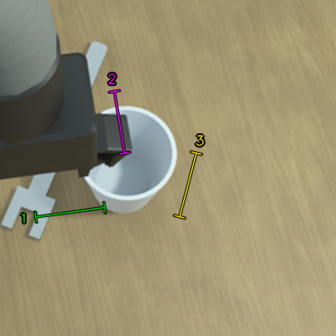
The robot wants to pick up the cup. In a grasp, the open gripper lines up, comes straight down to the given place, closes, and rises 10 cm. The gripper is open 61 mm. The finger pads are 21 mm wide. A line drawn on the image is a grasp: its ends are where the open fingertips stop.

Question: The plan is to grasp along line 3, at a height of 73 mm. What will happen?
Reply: The fingers miss it, and close on air.
